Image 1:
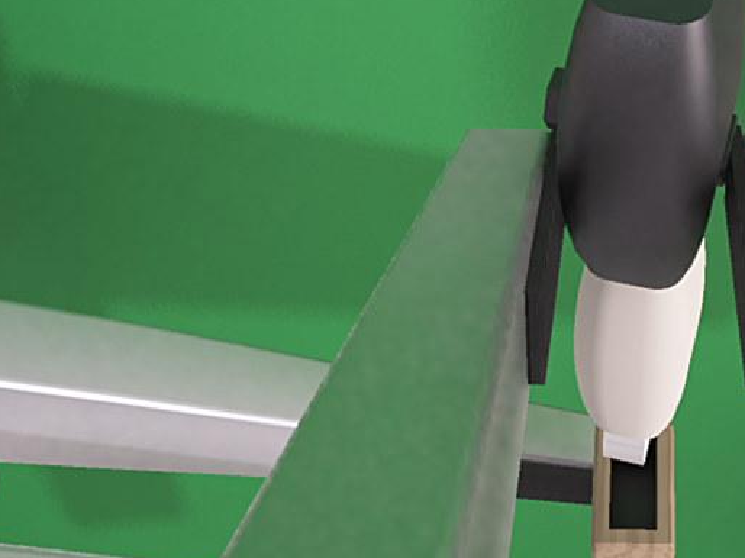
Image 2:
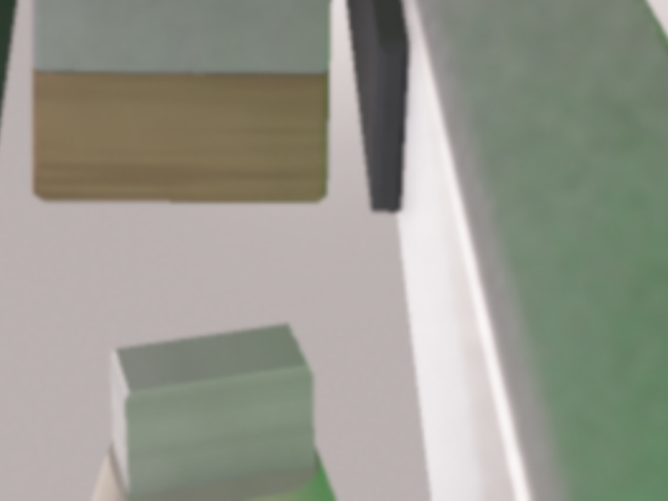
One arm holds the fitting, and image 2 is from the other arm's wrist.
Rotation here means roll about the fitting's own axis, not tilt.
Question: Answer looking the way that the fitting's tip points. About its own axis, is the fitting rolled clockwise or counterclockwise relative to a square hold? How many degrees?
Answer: 12 deg clockwise

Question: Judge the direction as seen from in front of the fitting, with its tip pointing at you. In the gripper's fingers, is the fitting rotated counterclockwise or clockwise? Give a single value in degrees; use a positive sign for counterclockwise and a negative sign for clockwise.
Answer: 12

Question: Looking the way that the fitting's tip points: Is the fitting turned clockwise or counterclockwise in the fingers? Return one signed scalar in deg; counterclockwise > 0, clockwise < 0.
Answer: -12

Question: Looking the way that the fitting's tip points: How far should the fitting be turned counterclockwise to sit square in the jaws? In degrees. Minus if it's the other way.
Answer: 12
